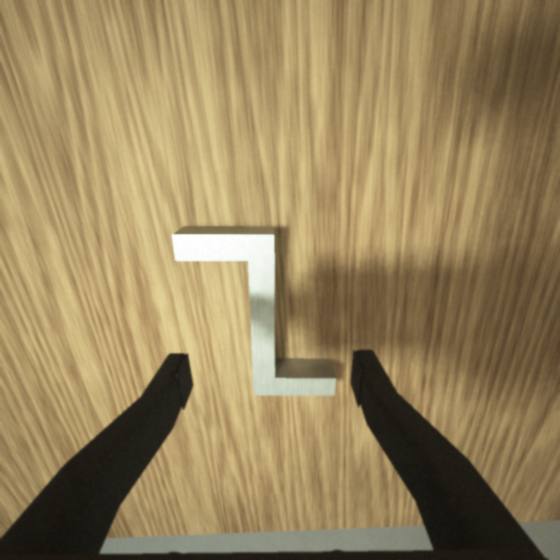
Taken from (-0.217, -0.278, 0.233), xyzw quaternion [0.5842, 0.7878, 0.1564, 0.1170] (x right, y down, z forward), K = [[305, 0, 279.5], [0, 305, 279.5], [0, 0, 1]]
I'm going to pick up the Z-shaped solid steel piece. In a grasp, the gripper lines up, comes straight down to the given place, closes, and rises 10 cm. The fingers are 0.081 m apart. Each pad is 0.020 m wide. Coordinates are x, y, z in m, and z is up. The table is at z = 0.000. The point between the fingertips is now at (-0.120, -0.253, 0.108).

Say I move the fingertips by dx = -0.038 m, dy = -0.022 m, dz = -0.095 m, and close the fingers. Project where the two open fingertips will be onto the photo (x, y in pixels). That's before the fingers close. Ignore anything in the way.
(206, 238) and (315, 236)

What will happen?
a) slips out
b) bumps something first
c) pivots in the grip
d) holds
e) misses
b

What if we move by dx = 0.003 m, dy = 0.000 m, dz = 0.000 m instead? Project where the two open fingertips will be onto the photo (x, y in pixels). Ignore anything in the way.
(190, 374) and (349, 371)

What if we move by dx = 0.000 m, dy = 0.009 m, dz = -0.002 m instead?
(210, 371) and (367, 368)

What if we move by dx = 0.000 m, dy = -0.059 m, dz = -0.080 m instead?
(140, 278) and (251, 275)

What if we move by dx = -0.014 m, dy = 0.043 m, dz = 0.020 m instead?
(280, 397) and (464, 394)
